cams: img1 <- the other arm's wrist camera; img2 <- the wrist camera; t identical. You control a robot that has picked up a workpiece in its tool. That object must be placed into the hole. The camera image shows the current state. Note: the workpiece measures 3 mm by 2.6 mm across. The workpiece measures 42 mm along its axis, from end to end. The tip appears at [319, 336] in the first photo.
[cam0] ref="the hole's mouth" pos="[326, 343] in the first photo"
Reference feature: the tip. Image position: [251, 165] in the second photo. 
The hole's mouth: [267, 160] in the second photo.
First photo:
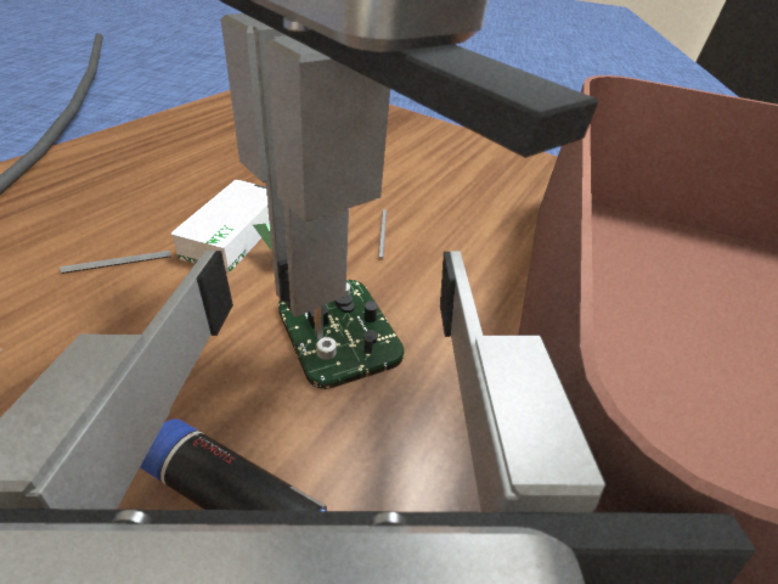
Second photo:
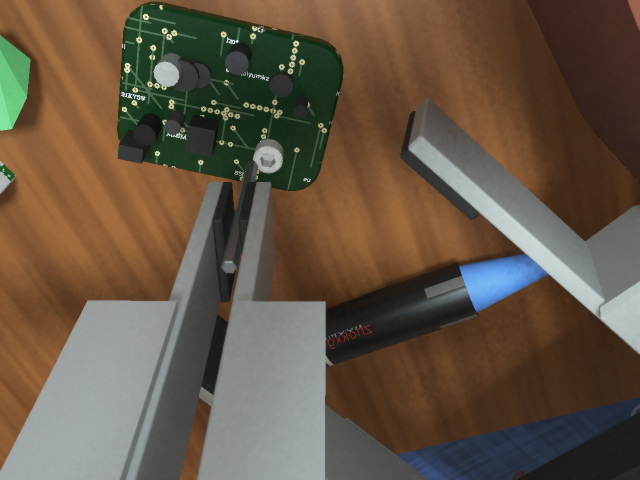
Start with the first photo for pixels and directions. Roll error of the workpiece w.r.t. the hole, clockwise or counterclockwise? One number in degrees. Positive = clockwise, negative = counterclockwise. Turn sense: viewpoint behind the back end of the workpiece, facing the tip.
-13

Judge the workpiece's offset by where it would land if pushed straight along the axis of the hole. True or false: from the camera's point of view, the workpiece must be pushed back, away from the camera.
False

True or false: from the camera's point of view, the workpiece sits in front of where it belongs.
False
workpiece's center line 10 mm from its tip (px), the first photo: [318, 316]
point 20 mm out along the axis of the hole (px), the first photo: [326, 303]
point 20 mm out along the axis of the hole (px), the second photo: [260, 201]
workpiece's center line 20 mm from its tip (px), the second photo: [242, 207]
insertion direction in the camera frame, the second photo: [0.01, -0.53, 0.85]
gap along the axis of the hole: 1 mm
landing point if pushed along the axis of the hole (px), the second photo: [252, 163]
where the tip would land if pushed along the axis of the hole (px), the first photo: [319, 338]
